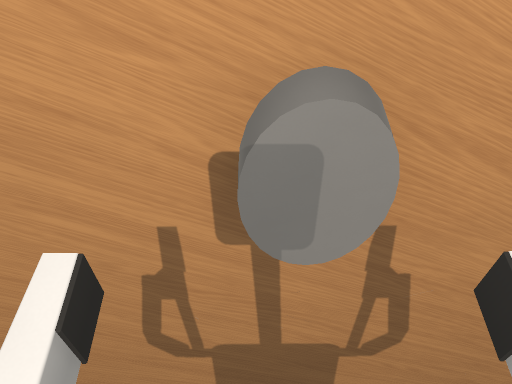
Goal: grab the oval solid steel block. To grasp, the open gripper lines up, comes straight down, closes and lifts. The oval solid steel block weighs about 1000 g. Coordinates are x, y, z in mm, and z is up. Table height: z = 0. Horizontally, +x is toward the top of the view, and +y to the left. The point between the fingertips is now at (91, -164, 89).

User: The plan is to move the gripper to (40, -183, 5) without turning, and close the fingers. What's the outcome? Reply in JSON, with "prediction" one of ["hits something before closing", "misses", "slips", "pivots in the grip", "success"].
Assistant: {"prediction": "success"}

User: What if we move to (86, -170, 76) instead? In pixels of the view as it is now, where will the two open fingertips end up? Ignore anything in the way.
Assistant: (132, 240) and (485, 239)
